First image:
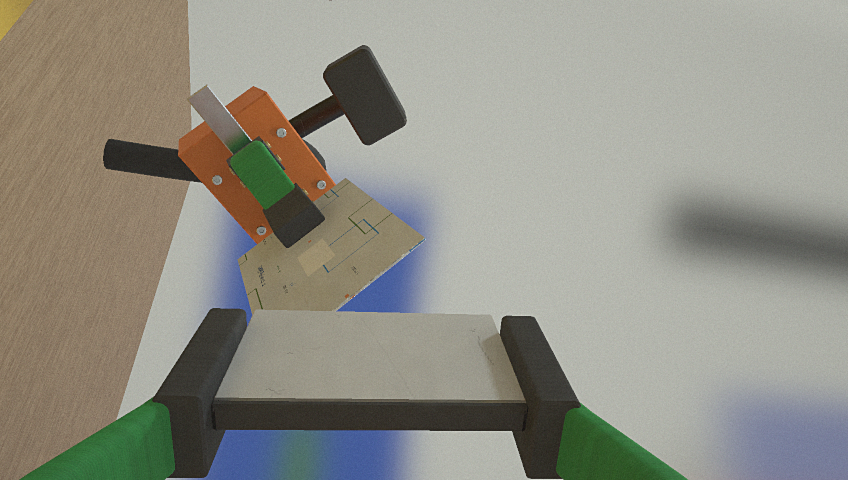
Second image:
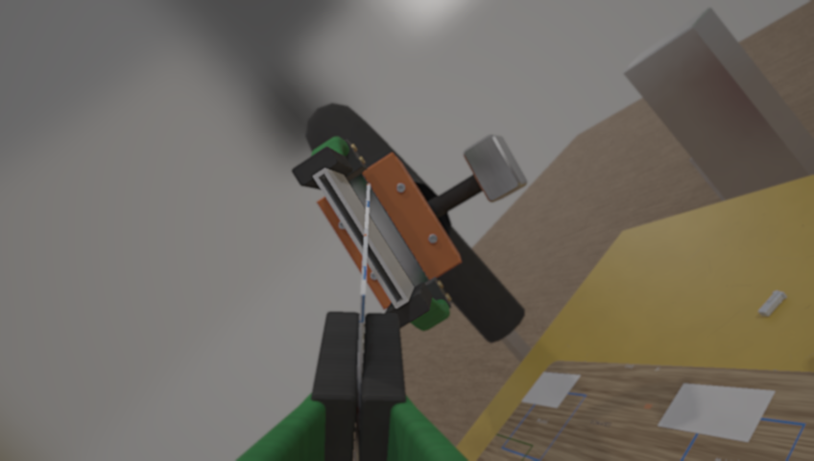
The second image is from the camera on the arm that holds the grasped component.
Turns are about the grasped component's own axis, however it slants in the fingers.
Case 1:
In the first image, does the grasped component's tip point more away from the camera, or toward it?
toward
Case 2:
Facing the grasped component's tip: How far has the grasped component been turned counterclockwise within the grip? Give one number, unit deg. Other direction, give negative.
0
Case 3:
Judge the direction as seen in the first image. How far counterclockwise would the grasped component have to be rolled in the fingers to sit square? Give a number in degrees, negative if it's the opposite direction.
0
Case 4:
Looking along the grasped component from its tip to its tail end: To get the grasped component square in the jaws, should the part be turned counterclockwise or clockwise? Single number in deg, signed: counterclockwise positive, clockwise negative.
0
